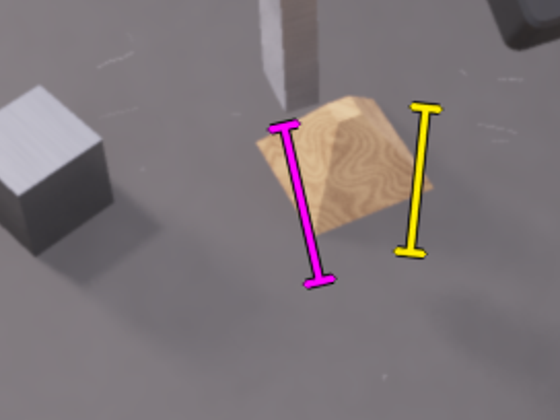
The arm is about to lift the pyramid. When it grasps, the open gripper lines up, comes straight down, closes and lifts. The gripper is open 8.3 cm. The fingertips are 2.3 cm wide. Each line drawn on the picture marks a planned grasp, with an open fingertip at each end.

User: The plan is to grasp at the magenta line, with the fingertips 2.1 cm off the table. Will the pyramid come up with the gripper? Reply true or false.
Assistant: false
